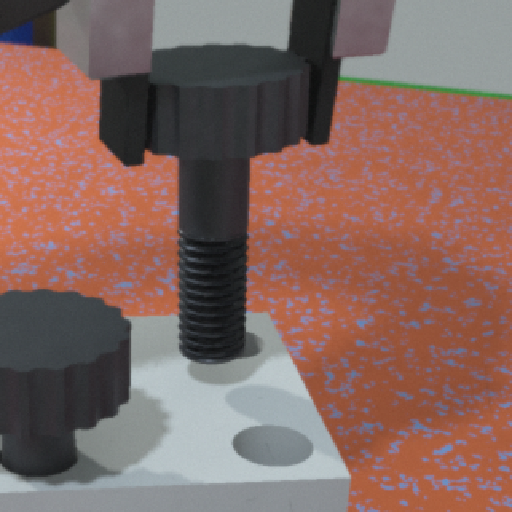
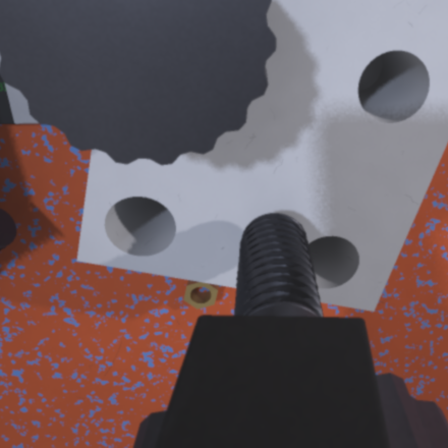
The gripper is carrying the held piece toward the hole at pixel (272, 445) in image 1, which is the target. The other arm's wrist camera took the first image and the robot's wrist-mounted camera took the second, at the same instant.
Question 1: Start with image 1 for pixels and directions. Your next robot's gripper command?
Shift the held piece 19 mm right and 36 mm toward the camera. Then slide it straight in.
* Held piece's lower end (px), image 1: (211, 349)
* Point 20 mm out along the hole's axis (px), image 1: (278, 378)
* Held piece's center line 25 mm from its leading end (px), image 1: (212, 270)
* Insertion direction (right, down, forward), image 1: [0.00, 0.87, 0.49]
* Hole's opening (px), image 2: (140, 227)
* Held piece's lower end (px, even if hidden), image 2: (273, 240)
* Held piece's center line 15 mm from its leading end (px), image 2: (275, 272)
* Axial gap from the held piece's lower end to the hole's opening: 9 mm
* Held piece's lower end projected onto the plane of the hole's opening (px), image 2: (272, 224)
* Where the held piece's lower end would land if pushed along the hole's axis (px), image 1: (210, 377)
